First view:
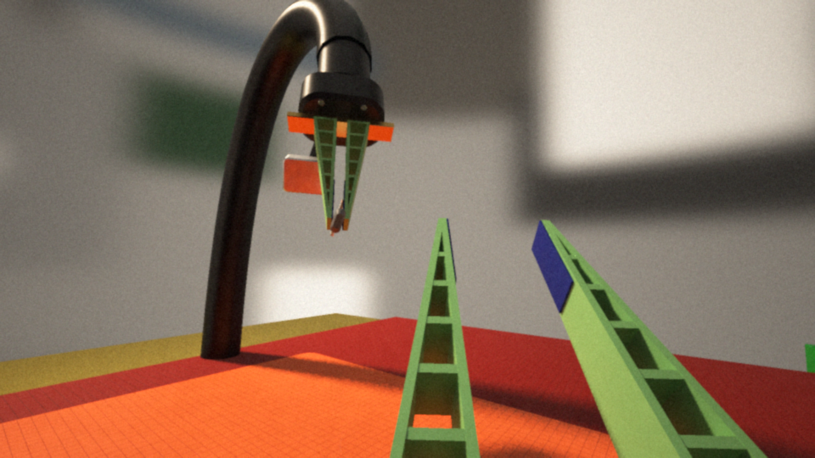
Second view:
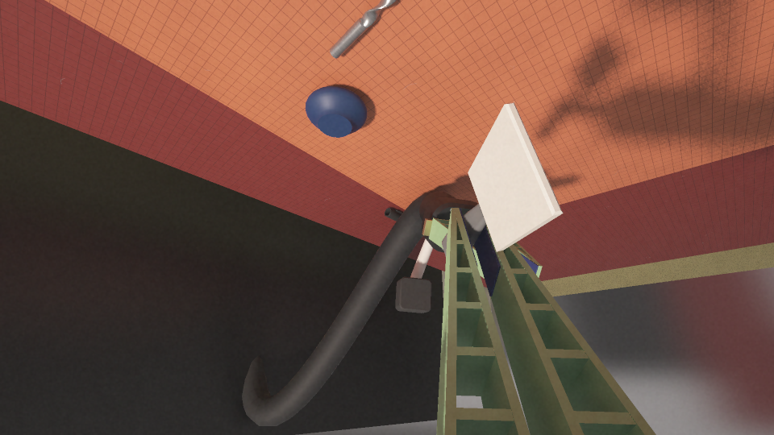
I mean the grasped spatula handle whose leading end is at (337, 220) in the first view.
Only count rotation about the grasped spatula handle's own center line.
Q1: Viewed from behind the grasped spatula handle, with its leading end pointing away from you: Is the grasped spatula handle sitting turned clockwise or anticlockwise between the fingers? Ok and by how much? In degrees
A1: Anticlockwise, 15.6°

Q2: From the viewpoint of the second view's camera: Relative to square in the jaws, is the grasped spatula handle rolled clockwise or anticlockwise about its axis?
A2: Anticlockwise

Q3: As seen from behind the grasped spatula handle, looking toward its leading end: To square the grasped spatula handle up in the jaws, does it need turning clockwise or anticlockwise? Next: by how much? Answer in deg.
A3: Clockwise, 15.6°

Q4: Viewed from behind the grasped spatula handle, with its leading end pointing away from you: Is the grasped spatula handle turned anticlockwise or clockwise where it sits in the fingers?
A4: Anticlockwise
